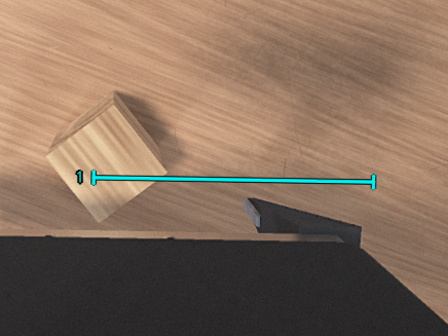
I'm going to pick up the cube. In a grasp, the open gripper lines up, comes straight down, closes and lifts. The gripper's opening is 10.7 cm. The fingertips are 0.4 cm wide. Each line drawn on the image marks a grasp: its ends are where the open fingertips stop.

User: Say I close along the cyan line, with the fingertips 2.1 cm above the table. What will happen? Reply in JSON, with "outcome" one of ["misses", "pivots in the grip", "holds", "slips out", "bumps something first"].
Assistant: {"outcome": "bumps something first"}
